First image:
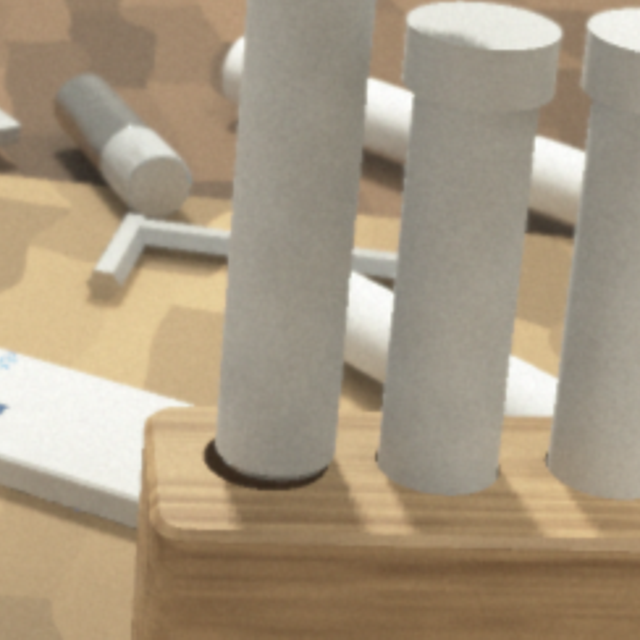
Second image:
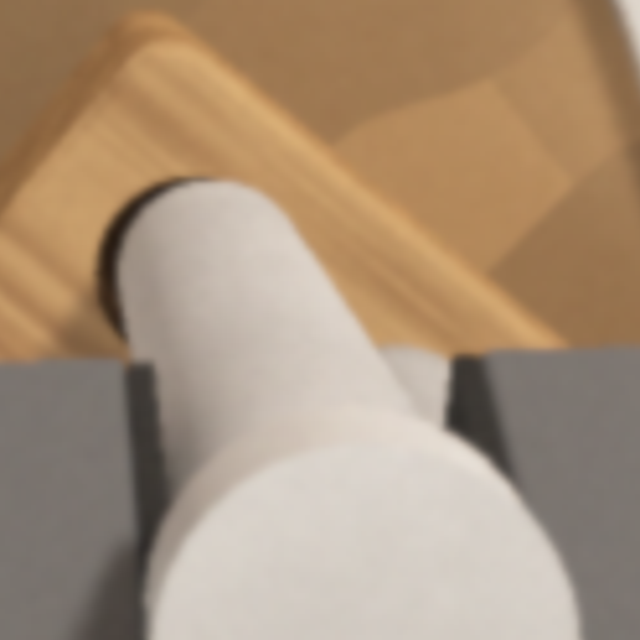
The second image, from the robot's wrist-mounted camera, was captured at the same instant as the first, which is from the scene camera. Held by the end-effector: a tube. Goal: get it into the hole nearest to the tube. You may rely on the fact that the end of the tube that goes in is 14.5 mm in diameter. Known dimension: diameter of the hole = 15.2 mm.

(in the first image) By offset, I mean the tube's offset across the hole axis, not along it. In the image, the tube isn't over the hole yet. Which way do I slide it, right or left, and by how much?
Left, 1 mm
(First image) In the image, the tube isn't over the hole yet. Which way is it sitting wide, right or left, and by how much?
Right, 1 mm
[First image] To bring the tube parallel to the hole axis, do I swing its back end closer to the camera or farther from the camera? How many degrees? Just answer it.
0°
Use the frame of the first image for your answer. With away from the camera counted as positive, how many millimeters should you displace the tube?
-1 mm
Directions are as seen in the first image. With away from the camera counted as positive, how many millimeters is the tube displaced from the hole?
1 mm
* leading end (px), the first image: (274, 453)
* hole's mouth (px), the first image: (265, 458)
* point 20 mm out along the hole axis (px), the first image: (277, 307)
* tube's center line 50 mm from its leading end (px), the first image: (306, 62)
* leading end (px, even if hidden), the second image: (211, 272)
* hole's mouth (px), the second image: (190, 272)
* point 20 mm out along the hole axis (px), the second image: (206, 316)
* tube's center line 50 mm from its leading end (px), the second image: (263, 401)
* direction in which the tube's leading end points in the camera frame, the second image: [0.02, -0.11, 0.99]
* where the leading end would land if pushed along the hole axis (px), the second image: (211, 271)
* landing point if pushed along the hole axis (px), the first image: (274, 454)
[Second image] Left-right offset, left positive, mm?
-2 mm
